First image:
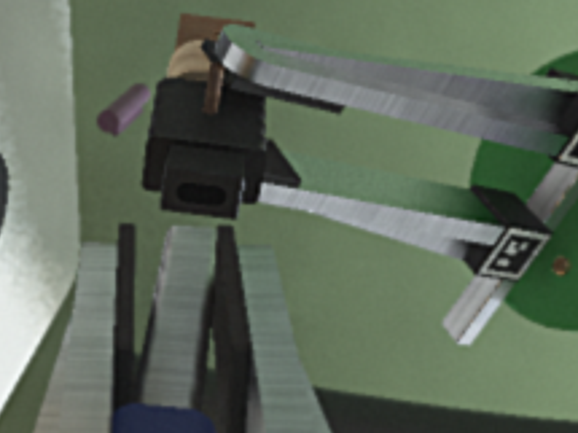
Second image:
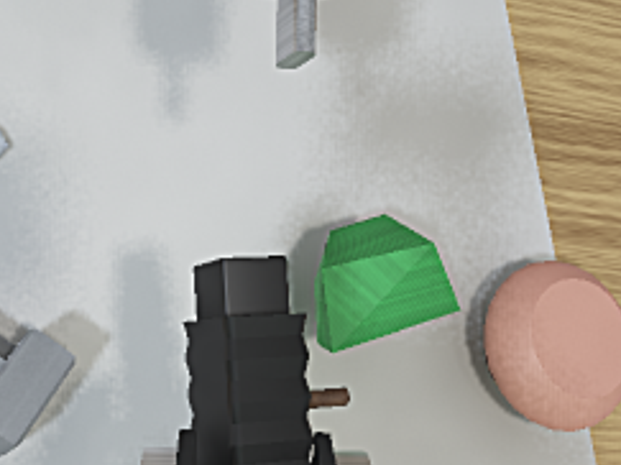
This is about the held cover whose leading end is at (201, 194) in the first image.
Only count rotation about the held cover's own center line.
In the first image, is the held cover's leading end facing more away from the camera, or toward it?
toward

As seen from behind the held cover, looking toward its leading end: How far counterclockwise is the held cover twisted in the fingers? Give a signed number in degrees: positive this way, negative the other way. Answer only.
-17
